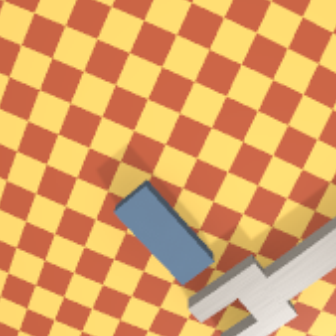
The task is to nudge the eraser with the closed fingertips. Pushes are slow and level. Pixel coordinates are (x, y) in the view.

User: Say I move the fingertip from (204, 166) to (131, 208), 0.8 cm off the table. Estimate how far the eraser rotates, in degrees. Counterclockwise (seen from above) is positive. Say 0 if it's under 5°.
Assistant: 32
